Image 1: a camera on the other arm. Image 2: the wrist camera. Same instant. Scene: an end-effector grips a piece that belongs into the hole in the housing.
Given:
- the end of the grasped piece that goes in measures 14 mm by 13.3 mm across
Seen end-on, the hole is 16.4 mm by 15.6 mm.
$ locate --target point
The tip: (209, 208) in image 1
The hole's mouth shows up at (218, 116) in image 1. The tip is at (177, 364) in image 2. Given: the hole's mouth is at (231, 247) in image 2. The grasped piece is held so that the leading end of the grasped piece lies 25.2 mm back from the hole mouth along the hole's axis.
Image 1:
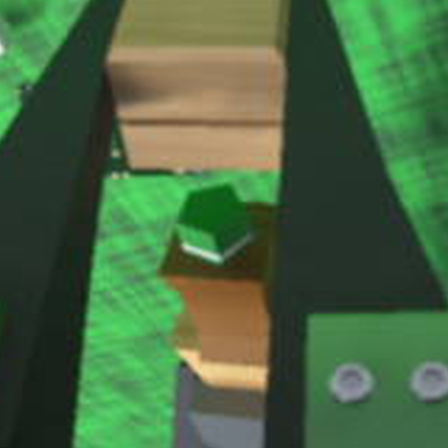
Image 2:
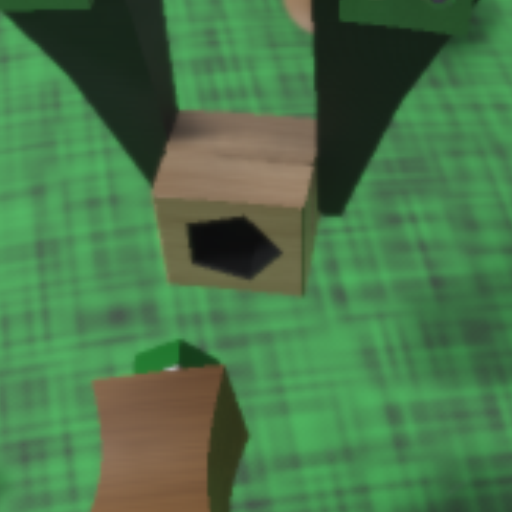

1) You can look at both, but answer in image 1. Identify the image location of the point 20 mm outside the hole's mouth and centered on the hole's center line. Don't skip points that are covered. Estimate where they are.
(230, 195)
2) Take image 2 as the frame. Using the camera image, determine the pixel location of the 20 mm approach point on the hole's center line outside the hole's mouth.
(209, 337)
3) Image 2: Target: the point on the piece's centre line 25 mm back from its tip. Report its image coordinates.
(166, 495)
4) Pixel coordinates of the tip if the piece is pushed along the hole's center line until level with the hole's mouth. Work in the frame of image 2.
(206, 250)
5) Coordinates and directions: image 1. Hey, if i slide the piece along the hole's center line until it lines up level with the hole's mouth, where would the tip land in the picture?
(193, 111)
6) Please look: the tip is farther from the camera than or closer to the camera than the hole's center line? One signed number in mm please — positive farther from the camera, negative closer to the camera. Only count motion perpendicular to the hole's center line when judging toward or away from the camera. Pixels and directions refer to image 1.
2.2
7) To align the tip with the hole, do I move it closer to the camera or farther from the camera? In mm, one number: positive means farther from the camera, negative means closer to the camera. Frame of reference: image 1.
-2.2
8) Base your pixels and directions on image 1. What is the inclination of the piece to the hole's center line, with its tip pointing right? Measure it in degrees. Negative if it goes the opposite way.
-7
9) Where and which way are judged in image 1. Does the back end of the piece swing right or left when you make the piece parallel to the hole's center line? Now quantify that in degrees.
Left, 7°
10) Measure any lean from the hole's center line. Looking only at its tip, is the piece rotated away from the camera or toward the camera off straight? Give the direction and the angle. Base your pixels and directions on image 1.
Away from the camera, 4°
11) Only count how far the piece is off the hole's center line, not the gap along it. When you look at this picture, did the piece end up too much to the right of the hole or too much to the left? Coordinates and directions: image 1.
left
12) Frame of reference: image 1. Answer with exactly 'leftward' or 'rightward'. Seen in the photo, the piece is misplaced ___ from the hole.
leftward
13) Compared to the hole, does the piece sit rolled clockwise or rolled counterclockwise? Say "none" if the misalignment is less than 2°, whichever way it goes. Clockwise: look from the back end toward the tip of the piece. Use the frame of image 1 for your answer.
Counterclockwise
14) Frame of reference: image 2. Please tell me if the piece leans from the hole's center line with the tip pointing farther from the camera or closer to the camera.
Farther
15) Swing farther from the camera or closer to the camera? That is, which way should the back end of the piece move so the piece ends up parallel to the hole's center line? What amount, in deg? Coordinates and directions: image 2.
Farther, 4°
